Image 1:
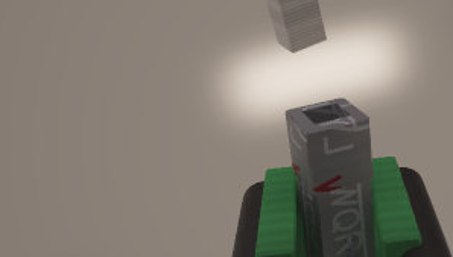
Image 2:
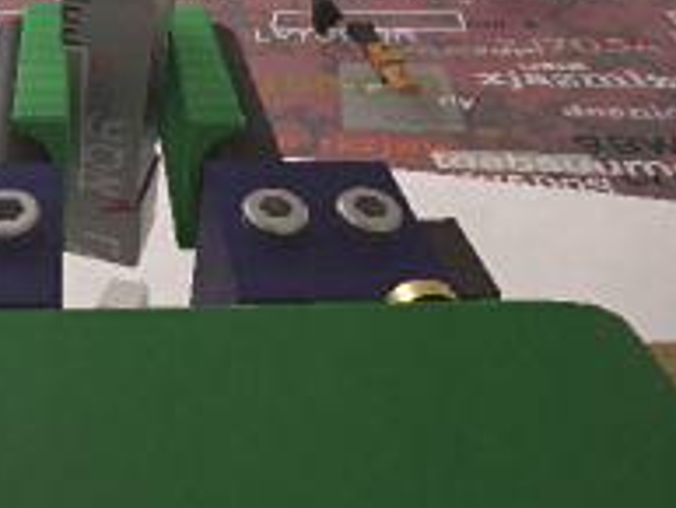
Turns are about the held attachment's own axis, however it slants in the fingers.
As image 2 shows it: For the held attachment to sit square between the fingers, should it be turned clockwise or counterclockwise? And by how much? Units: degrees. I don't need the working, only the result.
19.3 degrees counterclockwise
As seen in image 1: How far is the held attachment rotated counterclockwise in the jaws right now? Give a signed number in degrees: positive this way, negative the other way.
19.3
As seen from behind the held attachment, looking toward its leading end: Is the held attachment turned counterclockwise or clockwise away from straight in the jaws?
Clockwise
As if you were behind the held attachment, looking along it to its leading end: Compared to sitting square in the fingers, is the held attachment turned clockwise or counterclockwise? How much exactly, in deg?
19.3 degrees clockwise
